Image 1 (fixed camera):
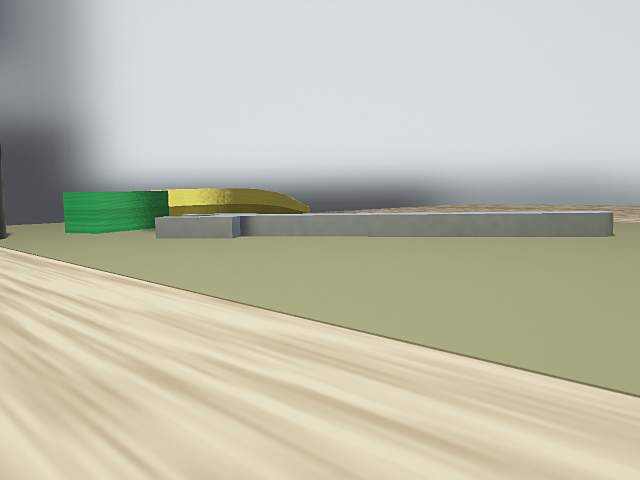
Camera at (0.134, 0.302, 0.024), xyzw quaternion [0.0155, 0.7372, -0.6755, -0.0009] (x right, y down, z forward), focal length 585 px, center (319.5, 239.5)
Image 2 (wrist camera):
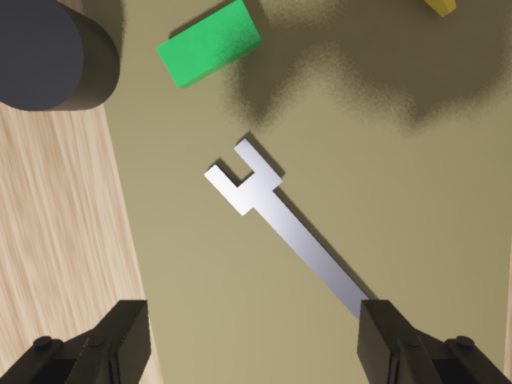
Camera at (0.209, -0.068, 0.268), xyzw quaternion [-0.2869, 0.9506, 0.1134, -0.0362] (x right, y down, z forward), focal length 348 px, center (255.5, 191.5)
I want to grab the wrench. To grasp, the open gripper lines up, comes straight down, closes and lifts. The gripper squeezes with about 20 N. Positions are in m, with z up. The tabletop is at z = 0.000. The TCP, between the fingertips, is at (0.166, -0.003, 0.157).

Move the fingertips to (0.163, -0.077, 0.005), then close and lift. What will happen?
A finger hits the wrench on the way in.

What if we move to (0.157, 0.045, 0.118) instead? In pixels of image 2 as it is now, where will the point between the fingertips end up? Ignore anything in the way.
(214, 358)

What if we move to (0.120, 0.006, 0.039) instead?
(300, 266)

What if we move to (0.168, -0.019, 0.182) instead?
(277, 334)

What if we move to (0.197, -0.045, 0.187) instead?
(242, 213)

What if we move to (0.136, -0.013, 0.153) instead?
(332, 339)

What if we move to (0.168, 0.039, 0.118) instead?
(203, 338)
